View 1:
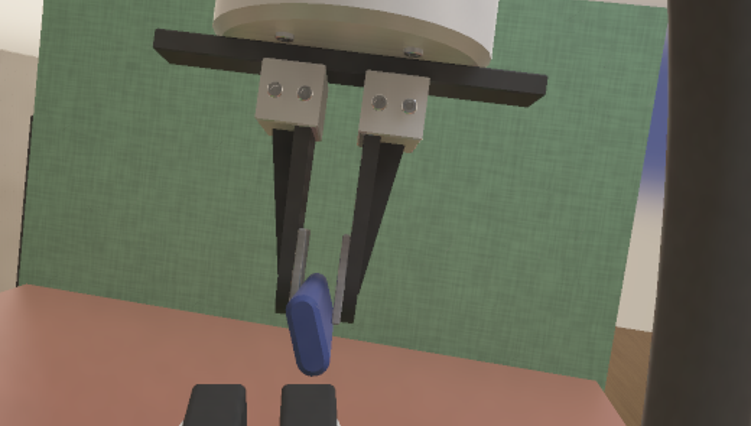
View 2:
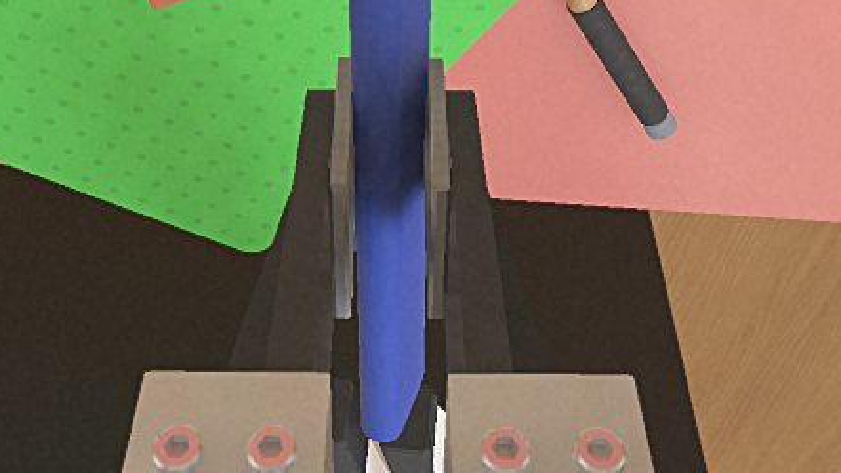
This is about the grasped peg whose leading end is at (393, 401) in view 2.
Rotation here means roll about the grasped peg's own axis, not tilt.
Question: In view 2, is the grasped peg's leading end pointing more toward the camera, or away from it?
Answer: away

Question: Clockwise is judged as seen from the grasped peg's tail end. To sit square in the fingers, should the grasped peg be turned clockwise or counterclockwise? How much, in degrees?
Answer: counterclockwise, 20°
